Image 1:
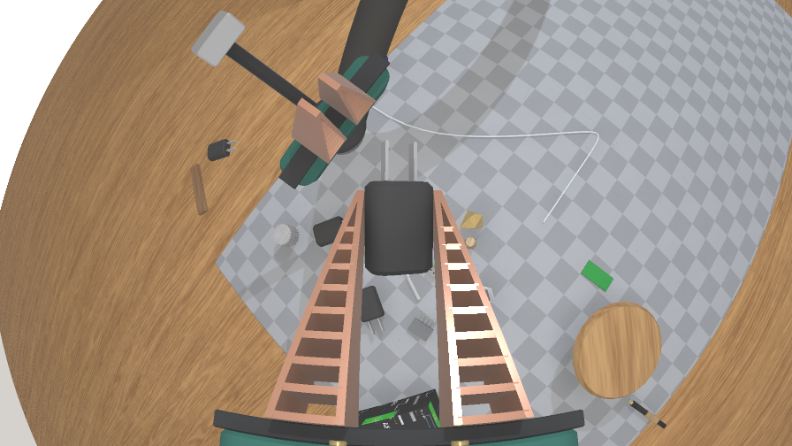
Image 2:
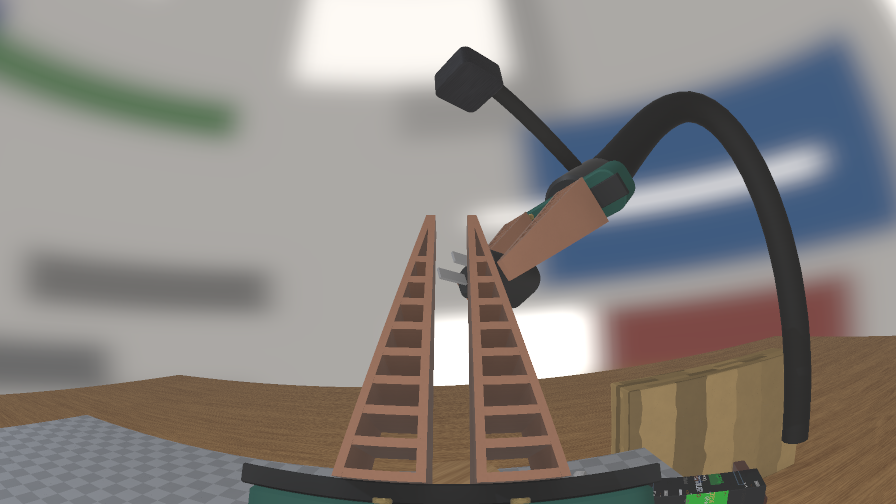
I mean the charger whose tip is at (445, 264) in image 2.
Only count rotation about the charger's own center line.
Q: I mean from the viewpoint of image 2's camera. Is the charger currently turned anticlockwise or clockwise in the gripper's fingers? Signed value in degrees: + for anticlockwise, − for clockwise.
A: 19
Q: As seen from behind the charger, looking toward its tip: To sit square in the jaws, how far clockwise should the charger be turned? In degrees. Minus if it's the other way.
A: -19
